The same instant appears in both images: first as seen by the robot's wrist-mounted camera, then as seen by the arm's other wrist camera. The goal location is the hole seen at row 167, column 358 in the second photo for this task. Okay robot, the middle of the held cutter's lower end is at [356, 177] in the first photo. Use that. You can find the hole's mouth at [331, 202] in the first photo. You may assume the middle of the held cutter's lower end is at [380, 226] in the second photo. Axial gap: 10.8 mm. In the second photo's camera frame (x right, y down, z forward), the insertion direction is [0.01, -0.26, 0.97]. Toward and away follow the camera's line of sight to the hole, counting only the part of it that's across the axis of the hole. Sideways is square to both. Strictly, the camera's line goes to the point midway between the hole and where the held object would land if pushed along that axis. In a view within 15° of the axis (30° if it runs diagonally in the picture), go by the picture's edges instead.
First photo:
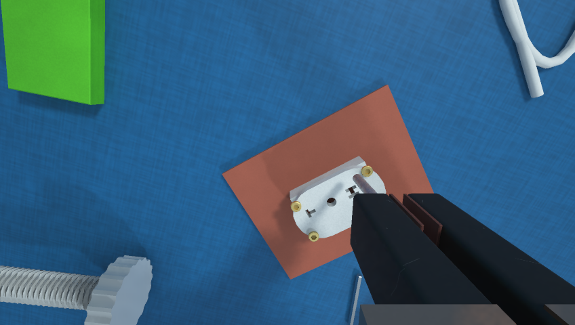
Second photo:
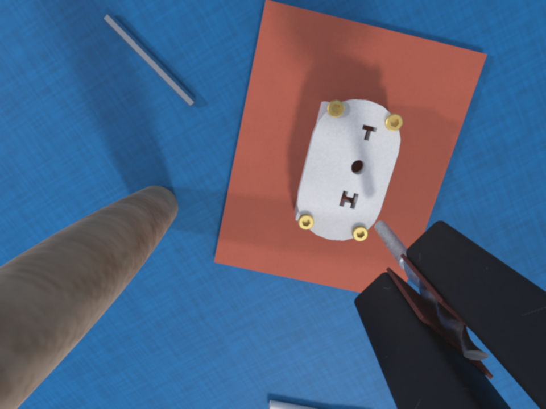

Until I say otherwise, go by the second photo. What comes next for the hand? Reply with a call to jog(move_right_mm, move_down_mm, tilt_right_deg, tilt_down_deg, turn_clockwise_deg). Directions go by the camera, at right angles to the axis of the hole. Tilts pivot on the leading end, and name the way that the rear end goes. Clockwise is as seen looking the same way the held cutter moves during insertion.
jog(-7.1, -20.4, 1, -1, 0)
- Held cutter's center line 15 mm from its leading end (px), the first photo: [366, 188]
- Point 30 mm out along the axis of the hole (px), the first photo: [341, 228]
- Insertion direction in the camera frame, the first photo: [0.00, -0.27, 0.96]
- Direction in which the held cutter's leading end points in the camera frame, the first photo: [-0.03, -0.28, 0.96]
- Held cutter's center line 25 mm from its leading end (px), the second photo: [400, 253]
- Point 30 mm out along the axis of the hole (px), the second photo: [379, 183]
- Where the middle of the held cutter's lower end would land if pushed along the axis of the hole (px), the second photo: [373, 217]
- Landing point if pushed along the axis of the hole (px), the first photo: [351, 171]
